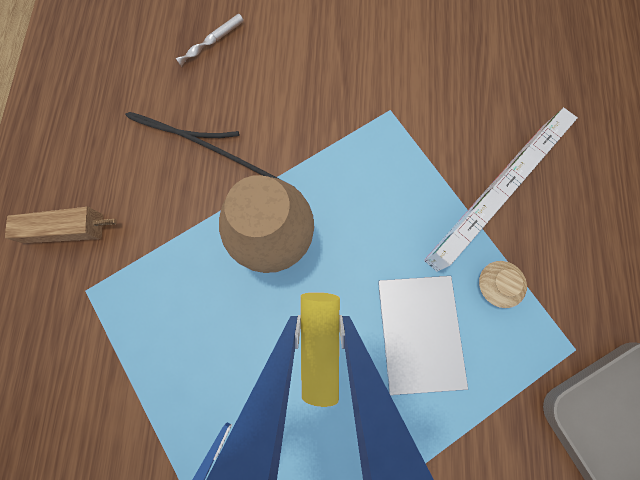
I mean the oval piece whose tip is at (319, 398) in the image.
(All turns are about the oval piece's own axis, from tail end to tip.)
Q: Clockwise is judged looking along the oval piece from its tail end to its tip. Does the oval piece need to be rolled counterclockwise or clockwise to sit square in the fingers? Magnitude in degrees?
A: counterclockwise, 16°
